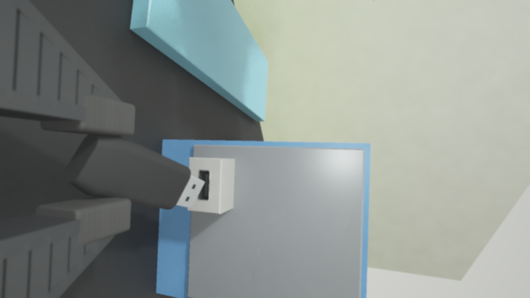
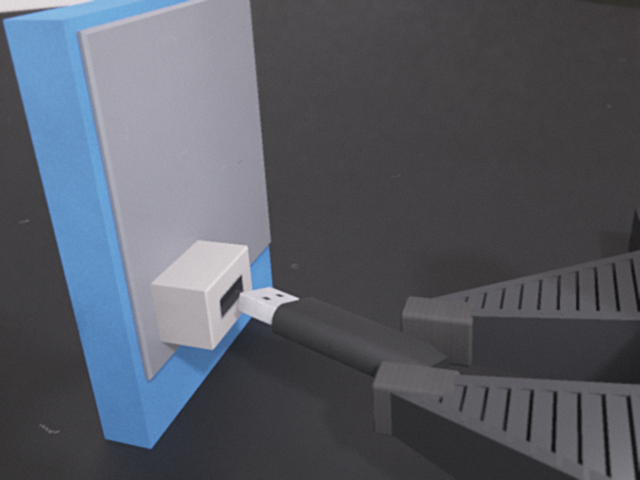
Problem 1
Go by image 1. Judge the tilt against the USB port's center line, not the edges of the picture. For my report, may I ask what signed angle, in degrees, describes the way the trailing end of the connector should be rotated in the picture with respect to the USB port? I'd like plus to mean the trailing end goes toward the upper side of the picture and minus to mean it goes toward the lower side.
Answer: -17°
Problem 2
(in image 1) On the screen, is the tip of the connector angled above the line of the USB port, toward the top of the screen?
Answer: No
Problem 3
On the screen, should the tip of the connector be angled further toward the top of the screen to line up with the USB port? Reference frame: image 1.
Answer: Yes
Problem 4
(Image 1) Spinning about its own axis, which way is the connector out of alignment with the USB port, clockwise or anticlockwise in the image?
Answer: It's out clockwise.
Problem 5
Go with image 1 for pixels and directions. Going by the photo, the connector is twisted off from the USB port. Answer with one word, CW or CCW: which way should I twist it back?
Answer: CCW
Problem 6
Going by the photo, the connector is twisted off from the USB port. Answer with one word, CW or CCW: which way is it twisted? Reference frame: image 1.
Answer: CW
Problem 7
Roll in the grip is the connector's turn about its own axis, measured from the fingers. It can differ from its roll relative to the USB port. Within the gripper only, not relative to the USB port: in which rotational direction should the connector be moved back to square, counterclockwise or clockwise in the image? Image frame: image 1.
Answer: Counterclockwise
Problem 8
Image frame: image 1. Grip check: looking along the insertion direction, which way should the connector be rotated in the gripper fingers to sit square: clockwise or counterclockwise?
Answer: Counterclockwise
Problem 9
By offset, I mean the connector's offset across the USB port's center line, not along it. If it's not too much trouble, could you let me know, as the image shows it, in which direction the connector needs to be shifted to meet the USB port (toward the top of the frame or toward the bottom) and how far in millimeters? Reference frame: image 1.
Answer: Toward the top of the frame, 2.4 mm
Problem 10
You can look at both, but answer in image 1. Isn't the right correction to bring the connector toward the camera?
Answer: Yes
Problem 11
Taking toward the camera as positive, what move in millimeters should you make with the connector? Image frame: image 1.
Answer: 2.4 mm
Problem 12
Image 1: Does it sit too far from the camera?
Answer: Yes.
